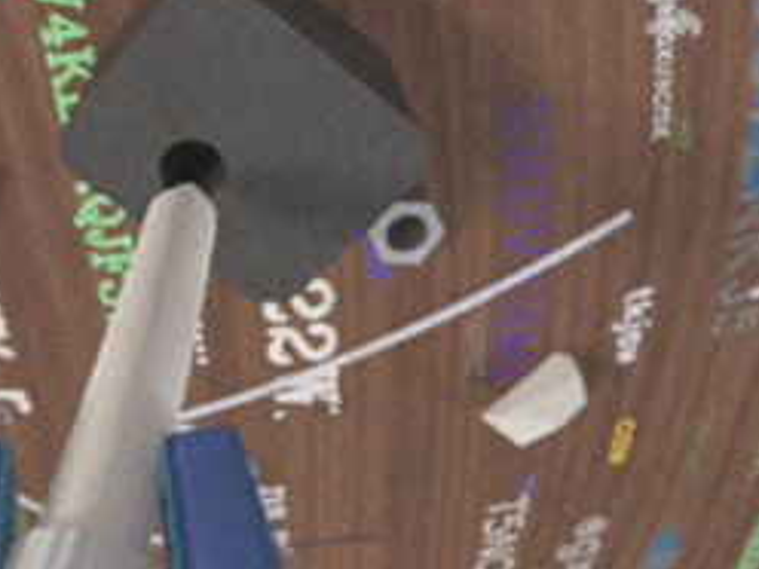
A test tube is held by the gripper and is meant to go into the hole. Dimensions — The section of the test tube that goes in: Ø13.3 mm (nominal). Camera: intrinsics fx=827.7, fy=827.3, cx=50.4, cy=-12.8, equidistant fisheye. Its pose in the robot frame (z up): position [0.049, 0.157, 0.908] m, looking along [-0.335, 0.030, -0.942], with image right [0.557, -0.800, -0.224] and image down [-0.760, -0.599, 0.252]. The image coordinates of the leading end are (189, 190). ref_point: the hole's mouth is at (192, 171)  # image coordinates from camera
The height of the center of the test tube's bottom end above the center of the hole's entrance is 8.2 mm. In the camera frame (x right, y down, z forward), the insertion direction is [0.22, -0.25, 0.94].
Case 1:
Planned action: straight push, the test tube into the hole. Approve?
No. Swing the test tube's tail end 2 degrees right, pivoting on its leading end. Then push it straight in.
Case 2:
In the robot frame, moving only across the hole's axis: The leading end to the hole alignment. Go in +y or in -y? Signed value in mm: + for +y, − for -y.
0.0
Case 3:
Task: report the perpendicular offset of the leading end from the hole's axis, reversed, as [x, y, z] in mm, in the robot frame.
[0.1, 0.0, 0.0]
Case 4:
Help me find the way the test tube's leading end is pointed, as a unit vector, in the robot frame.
[0.02, -0.03, -1.00]
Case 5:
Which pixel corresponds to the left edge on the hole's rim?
(158, 167)
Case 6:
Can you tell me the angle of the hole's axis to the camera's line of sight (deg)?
27 degrees
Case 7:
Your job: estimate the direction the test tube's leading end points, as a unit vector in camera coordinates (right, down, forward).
[0.26, -0.25, 0.93]
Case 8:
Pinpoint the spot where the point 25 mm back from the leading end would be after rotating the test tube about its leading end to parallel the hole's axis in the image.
(178, 256)
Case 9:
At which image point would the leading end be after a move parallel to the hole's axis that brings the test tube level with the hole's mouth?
(191, 172)
